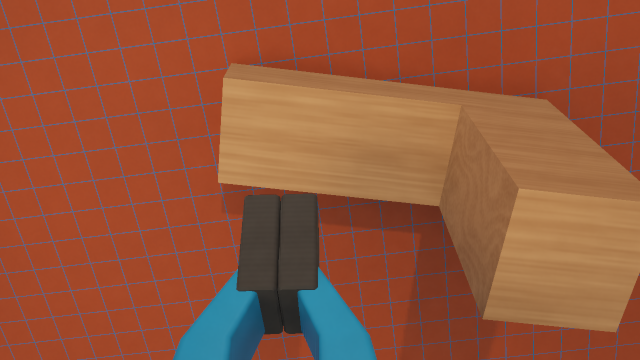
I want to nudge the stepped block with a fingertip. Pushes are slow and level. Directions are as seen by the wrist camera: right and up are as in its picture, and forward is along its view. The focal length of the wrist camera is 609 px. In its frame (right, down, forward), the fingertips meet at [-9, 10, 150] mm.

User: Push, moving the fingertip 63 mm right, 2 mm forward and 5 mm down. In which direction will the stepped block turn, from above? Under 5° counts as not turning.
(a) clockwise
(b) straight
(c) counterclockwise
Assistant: c

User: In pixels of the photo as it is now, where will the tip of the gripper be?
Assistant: [536, 238]

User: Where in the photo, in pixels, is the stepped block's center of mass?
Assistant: [451, 170]

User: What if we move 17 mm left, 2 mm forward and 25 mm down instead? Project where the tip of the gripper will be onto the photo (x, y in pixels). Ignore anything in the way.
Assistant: [214, 320]

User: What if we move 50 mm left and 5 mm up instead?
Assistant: [82, 198]
